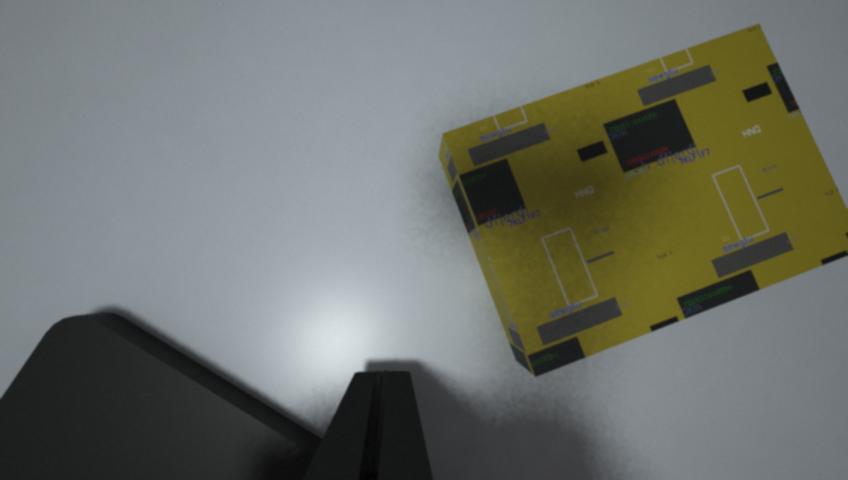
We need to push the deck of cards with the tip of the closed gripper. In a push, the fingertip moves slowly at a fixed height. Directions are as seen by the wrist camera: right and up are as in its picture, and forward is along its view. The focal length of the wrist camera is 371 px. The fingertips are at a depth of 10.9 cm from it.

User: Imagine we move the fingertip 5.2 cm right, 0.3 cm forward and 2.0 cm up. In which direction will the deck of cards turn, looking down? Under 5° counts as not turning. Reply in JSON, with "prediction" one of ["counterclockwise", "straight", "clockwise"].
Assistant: {"prediction": "counterclockwise"}

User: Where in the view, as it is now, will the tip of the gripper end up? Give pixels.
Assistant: (557, 308)

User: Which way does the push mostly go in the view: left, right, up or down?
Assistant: right

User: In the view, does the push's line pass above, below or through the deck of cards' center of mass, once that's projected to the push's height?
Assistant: Below it
